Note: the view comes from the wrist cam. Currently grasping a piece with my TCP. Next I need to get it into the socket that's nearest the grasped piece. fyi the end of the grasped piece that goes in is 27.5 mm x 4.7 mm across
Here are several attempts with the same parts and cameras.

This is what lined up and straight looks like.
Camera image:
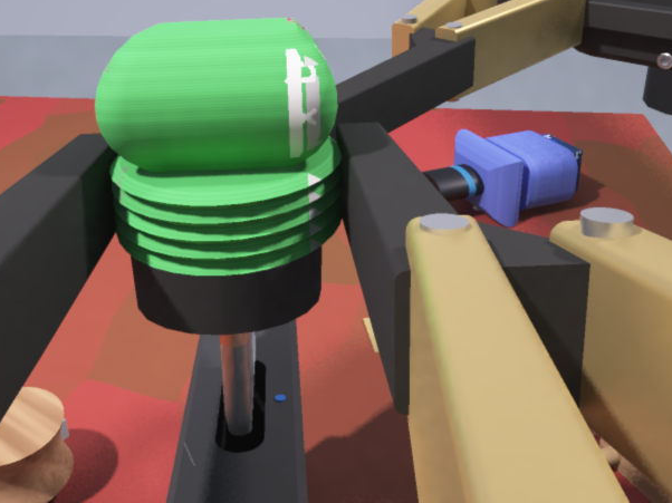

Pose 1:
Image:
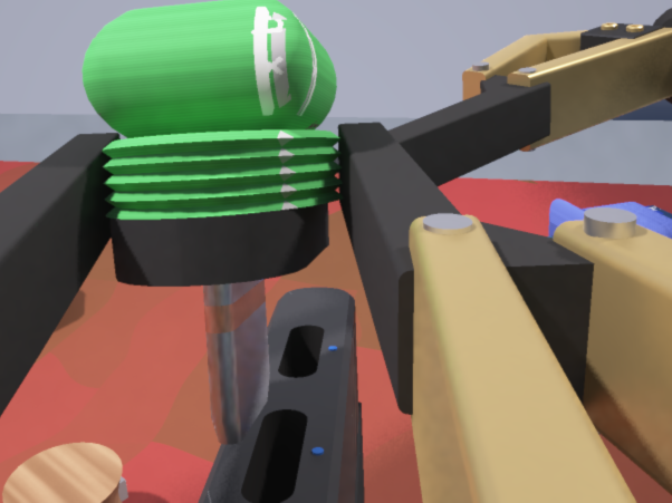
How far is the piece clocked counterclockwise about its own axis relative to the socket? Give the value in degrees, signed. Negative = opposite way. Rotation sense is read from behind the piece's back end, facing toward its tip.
-3.1
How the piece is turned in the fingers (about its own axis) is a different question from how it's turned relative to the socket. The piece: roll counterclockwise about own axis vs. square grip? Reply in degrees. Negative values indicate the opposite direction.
-10.7
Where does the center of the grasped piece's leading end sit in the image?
[244, 419]
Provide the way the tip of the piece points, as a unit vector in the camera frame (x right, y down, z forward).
[0.06, 1.00, 0.02]

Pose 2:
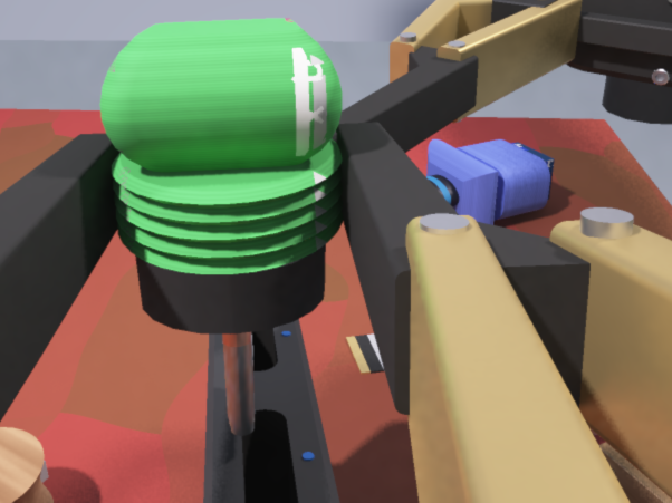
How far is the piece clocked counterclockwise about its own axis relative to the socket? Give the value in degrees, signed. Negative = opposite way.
-1.4
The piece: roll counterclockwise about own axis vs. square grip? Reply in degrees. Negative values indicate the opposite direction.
2.5
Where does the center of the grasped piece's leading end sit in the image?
[242, 399]
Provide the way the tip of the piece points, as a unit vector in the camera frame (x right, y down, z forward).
[0.04, 0.96, 0.27]

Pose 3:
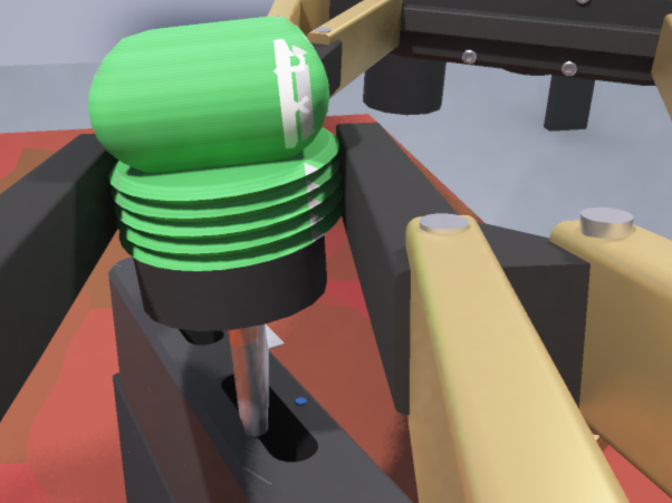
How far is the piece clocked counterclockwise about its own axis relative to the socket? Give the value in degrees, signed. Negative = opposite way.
-23.9
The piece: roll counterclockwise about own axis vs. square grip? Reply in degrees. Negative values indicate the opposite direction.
0.0
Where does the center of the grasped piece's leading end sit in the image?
[257, 400]
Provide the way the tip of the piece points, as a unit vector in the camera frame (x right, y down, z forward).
[0.11, 0.96, 0.24]

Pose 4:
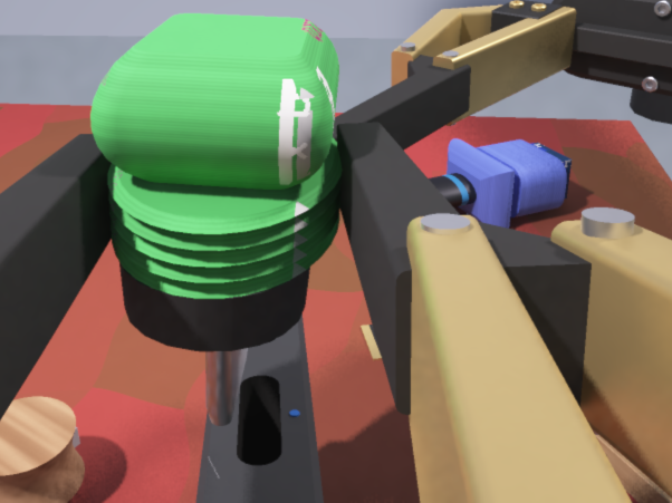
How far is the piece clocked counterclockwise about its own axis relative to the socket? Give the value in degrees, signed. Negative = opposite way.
-7.0
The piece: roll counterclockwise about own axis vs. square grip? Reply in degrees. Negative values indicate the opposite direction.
-6.5
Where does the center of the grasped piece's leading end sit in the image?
[229, 385]
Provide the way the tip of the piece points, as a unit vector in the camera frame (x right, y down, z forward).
[-0.02, 0.92, 0.38]

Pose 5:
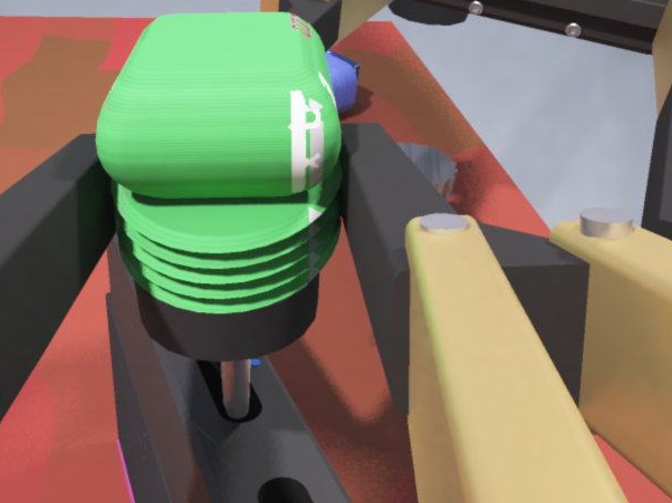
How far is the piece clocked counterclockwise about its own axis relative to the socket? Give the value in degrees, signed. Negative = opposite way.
-20.5
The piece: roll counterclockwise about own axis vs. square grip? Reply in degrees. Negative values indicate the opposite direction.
-0.3
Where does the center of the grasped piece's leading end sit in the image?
[239, 375]
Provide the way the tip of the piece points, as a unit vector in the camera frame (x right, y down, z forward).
[0.02, 0.89, 0.45]
